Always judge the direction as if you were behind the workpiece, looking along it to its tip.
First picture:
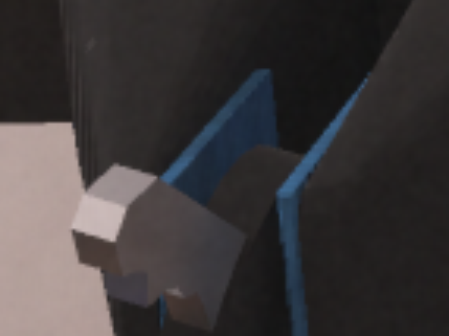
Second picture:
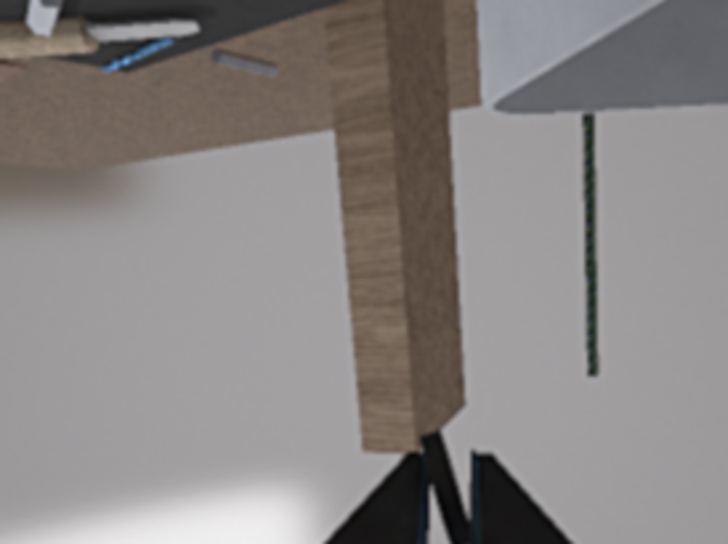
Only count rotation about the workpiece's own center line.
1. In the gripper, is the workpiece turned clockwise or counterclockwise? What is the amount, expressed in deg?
17.0° counterclockwise
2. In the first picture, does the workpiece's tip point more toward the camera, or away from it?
Toward
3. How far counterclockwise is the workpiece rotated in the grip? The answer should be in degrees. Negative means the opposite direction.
17.0
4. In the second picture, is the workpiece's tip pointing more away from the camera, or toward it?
Away
